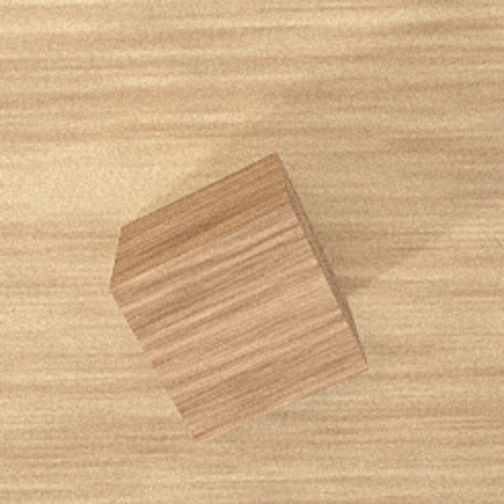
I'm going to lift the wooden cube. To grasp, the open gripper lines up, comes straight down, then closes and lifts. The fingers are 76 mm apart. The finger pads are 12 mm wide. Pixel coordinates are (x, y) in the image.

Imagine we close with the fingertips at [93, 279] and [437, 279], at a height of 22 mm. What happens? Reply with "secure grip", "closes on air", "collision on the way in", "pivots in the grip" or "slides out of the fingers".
secure grip
